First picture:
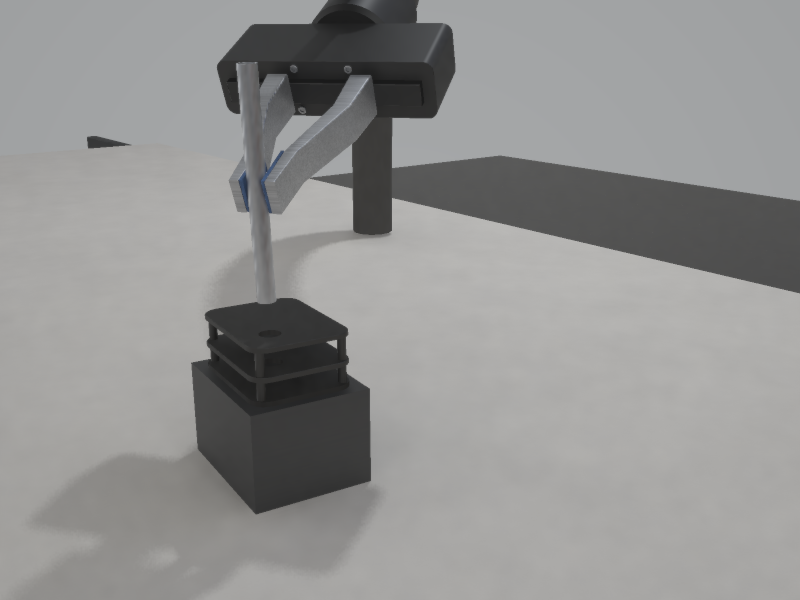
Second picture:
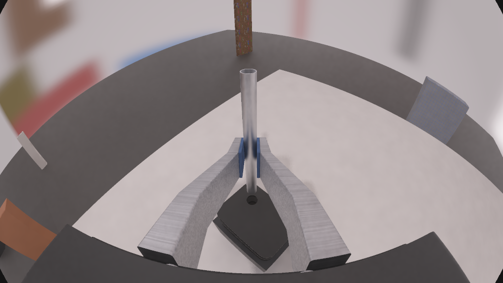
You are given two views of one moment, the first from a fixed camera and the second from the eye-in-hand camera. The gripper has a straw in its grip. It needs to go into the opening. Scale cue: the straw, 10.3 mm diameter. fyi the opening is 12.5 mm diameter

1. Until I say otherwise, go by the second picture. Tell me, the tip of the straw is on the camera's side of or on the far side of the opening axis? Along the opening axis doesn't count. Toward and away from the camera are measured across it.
far side
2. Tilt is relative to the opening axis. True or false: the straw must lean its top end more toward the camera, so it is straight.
True
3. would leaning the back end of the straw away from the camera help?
no
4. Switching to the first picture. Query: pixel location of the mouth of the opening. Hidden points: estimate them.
x=269, y=333
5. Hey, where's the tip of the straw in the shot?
x=266, y=300
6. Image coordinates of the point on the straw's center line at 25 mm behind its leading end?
x=263, y=256
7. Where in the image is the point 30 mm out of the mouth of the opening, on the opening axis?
x=267, y=280
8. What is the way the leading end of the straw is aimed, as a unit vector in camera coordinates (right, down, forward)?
[0.02, 0.93, 0.36]
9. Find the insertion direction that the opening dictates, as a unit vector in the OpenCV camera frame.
[0.00, 0.96, 0.29]
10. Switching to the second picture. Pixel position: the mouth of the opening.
x=252, y=200
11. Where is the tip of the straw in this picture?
x=251, y=190
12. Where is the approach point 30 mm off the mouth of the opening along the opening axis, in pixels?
x=251, y=187
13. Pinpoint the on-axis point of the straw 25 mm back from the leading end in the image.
x=251, y=175
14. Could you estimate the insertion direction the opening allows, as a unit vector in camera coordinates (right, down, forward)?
[0.02, 0.70, 0.71]
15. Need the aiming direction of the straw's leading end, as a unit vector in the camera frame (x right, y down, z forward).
[0.02, 0.76, 0.65]
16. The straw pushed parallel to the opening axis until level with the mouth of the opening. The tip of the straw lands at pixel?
x=252, y=198
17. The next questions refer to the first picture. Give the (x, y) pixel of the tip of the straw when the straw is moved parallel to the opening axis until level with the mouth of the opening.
x=268, y=335
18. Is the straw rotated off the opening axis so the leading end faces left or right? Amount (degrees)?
2° right
